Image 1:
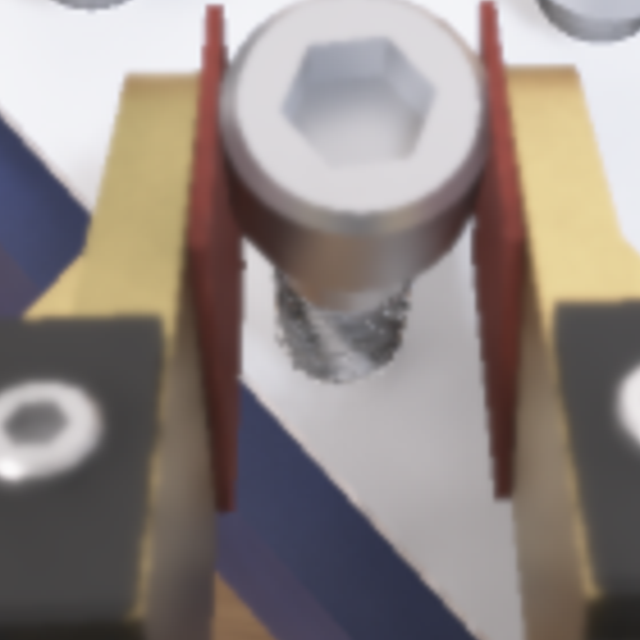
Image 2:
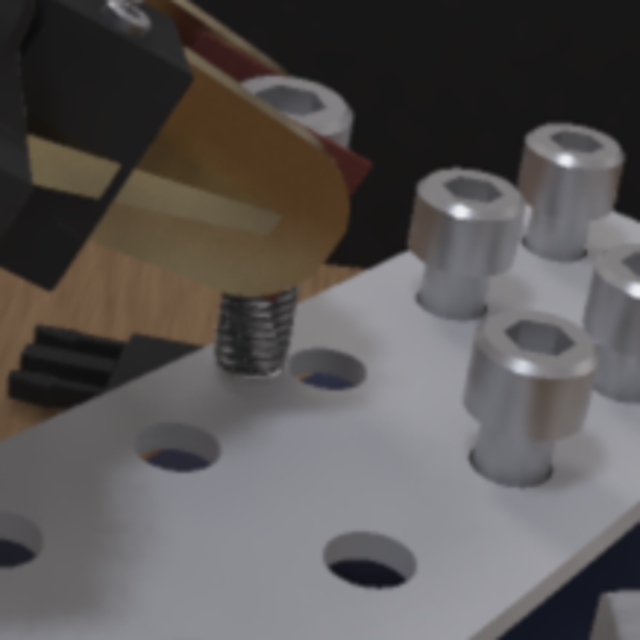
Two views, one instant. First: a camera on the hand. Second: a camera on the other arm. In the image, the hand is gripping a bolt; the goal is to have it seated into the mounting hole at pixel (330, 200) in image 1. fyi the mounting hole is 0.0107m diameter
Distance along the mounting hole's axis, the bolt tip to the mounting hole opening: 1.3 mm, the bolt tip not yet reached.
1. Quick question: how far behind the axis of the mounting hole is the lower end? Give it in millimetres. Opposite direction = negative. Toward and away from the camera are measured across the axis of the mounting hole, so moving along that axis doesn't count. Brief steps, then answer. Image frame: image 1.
Image 1: lower end at (339, 325), mounting hole at (330, 200)
Image 2: lower end at (249, 361), mounting hole at (327, 368)
Let g be the gap along the axis, d the offset away from image 1's camera, and s the offset to the right in image 1
s ≈ 0.1 mm
In image 1 it looks -9.5 mm out along the axis: 0.39 g + 0.92 d = -9.5
In image 2 it looks -0.7 mm out along the axis: 0.86 g + 0.16 d - 0.48 s = -0.7
Solving: g = 1.3 mm, d = -10.9 mm
Answer: -10.9
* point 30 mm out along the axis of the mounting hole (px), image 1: (317, 12)
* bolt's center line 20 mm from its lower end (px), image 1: (348, 223)
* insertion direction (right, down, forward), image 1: [-0.09, 0.38, 0.92]
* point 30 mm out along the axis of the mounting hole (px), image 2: (360, 163)
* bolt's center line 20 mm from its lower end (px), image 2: (270, 228)
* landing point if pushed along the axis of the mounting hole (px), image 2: (247, 369)
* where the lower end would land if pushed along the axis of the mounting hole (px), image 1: (340, 331)
